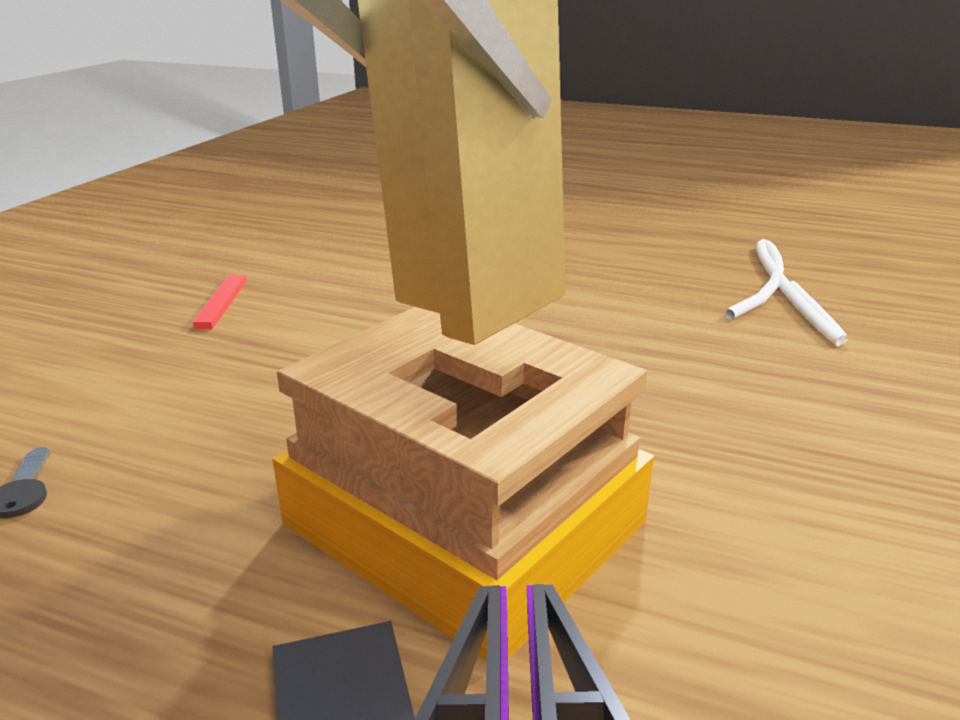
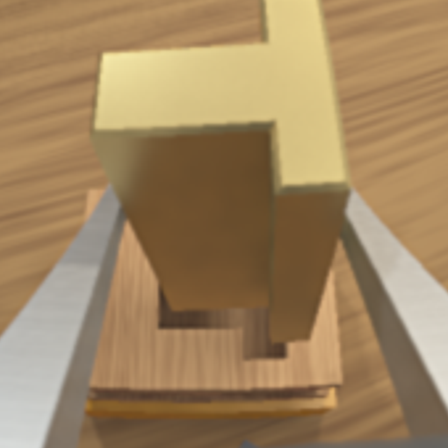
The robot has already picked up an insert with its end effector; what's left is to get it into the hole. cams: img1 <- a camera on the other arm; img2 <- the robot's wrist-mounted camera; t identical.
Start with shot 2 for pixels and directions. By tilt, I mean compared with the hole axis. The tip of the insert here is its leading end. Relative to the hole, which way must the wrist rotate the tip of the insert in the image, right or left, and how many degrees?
Left, 5 degrees

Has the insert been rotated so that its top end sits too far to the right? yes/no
no

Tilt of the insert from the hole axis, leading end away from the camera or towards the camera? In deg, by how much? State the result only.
away, 1°

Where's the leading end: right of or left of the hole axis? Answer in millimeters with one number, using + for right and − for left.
4.9

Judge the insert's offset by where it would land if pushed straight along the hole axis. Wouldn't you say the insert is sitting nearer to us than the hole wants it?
Yes

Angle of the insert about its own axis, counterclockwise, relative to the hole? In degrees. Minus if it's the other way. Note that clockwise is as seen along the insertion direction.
0

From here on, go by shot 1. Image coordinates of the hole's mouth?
[462, 382]

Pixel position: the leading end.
[467, 306]

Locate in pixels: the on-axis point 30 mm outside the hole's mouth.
[461, 292]

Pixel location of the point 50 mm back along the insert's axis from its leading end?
[451, 127]

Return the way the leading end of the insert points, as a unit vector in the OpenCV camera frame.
[0.07, 0.90, 0.43]

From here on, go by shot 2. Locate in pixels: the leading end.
[238, 282]

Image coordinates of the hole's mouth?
[221, 299]

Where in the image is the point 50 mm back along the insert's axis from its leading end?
[230, 216]

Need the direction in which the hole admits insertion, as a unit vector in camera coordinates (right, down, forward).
[0.01, 0.62, 0.78]

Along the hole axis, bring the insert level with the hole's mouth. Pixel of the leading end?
[235, 307]

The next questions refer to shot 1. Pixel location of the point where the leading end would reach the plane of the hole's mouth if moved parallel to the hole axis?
[468, 390]
